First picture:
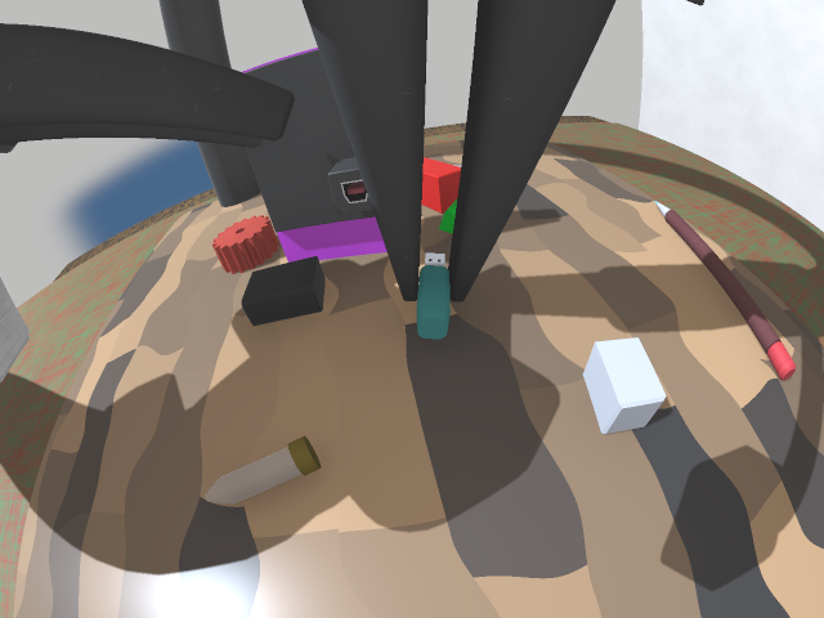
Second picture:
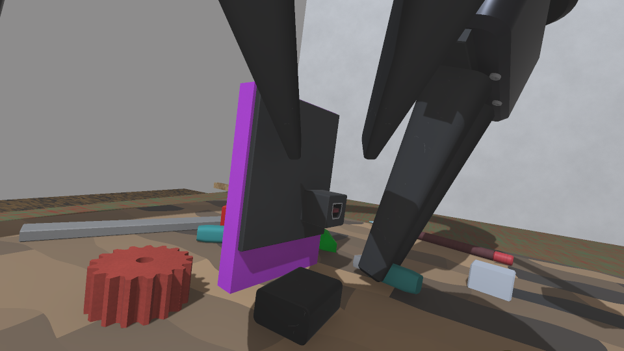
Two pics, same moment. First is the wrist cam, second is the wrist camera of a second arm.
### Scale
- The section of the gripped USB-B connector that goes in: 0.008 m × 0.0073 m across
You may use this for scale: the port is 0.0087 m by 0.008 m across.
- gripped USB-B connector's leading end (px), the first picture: [434, 260]
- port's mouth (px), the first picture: [355, 191]
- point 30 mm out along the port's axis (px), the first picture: [339, 227]
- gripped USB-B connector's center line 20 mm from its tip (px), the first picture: [433, 289]
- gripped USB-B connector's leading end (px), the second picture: [356, 260]
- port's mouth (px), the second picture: [336, 210]
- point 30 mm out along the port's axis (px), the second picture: [386, 223]
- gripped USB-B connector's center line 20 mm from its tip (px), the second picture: [384, 271]
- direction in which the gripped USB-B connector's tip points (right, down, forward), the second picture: [-0.75, -0.13, 0.65]
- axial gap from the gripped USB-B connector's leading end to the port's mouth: 2 mm
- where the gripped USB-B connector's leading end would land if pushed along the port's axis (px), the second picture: [352, 259]
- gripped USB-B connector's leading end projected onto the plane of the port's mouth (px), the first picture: [434, 257]
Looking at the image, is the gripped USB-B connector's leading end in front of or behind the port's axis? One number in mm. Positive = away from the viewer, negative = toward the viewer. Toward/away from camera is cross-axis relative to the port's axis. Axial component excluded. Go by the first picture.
25
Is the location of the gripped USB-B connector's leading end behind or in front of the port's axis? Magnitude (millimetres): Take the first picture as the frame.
behind, 25 mm
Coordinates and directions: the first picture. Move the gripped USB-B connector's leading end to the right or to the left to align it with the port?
left
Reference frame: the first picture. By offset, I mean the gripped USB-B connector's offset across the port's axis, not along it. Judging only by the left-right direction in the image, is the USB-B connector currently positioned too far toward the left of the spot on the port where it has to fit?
No
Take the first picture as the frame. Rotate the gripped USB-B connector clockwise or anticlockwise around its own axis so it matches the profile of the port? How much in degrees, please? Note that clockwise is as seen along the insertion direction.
anticlockwise, 8°
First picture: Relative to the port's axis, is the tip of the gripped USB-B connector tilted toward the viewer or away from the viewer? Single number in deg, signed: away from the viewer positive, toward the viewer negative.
-1
